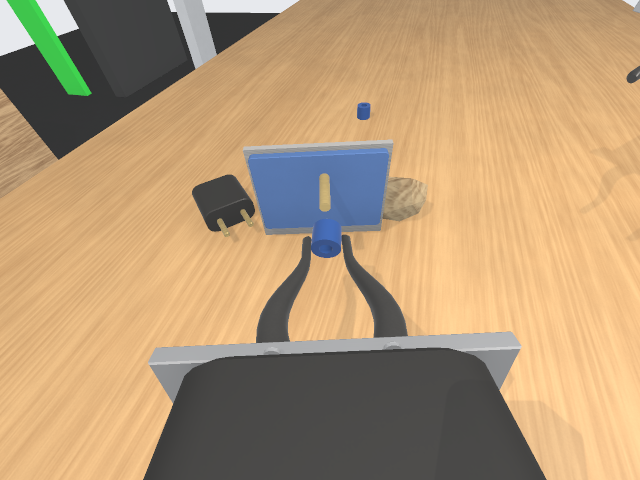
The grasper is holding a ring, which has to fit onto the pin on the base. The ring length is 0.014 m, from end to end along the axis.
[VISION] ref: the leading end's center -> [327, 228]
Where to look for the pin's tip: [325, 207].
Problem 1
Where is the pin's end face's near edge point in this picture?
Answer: [324, 203]

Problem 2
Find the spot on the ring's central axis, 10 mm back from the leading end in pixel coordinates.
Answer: [326, 242]

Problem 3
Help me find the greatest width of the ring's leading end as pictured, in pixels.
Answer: 29

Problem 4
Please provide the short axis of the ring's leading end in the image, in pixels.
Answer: 19

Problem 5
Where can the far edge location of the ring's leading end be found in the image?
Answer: [327, 237]

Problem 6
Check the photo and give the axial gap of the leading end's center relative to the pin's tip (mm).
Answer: 16

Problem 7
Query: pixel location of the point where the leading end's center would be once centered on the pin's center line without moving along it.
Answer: [325, 227]

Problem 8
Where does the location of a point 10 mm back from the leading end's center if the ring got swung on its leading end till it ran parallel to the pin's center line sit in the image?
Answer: [327, 242]

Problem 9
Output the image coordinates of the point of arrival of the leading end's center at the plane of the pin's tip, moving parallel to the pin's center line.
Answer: [326, 208]

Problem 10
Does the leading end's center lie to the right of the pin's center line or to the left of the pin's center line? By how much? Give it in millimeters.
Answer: 1 mm right

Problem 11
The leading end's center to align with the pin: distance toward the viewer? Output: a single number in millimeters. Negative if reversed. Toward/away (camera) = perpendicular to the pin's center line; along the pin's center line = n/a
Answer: 1

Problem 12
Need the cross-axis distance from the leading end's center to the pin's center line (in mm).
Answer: 1
